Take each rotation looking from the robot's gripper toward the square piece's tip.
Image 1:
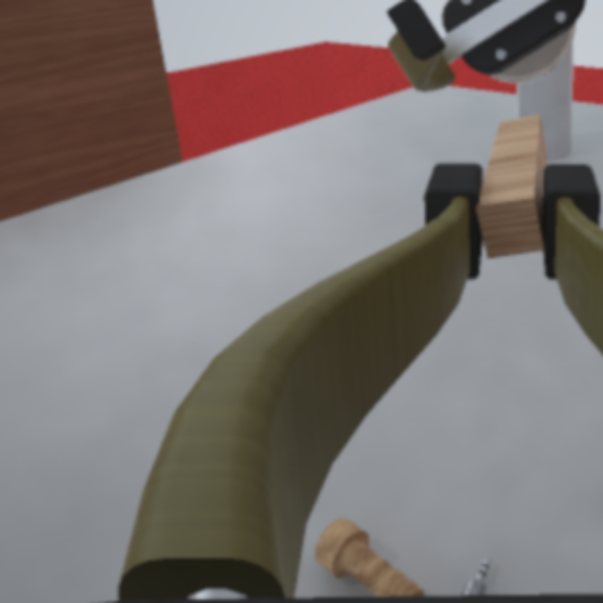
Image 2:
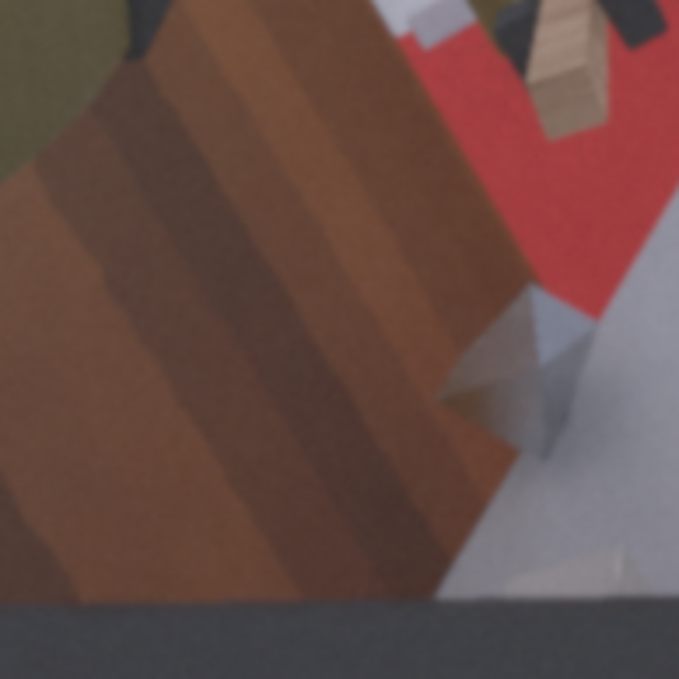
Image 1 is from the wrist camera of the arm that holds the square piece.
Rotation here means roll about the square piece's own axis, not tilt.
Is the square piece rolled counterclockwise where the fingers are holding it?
Yes
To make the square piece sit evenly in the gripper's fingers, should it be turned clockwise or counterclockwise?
Clockwise
